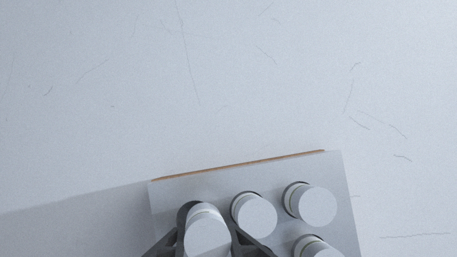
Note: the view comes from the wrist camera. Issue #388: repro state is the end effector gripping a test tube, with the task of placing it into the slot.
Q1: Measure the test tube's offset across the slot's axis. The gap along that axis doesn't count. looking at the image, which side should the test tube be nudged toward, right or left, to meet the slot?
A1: left

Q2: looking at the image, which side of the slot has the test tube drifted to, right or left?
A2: right

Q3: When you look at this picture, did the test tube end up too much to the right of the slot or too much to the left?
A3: right
